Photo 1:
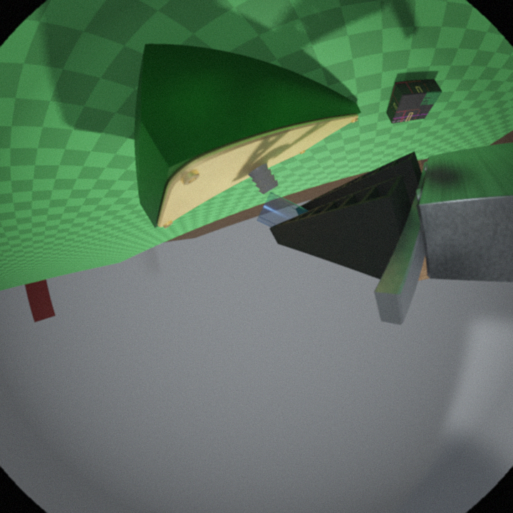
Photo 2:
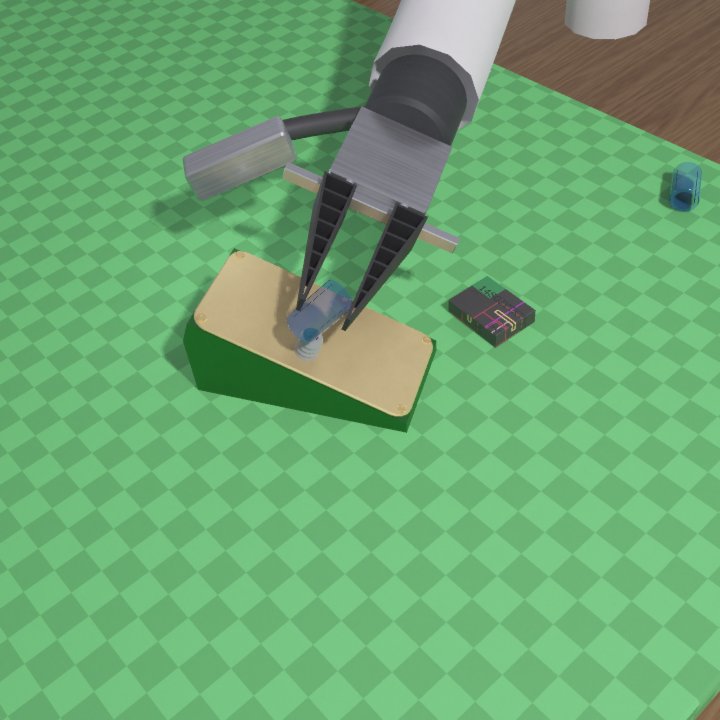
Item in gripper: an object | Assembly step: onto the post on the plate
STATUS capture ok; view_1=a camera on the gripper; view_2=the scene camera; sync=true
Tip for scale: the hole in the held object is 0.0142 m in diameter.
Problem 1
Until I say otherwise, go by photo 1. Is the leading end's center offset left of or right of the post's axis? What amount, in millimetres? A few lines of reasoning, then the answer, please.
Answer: Leading end at [263, 206], post at [270, 190]
Gap along the axis ≈ 6.0 mm
Pushed straight on, it lands at [258, 197]
Its miss has a component of 14.8 px left
Scale that way ≈ 1.65 px/mm
Offset = 14.8 / 1.65 = 9.0 mm
Answer: left, 9.0 mm
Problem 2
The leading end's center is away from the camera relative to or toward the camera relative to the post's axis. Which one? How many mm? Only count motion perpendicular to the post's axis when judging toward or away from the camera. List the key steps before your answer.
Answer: Photo 1: leading end at [263, 206], post at [270, 190]
Photo 2: leading end at [299, 329], post at [312, 335]
Let g be the gap along the axis, d the offset away from photo 1's camera, and s the offset to the right in photo 1
s ≈ -8.9 mm
In photo 1 it looks 6.0 mm out along the axis: 1.0 g = 6.0
In photo 2 it looks 0.5 mm out along the axis: 0.64 g - 0.62 d + 0.46 s = 0.5
Solving: g = 6.0 mm, d = -1.2 mm
Answer: toward, 1.2 mm
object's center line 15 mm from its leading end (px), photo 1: [285, 216]
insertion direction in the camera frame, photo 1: [-0.53, -0.81, -0.23]
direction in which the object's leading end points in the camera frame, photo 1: [-0.90, -0.42, -0.07]
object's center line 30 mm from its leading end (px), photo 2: [338, 296]
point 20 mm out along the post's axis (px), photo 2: [321, 313]
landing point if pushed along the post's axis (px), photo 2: [296, 335]
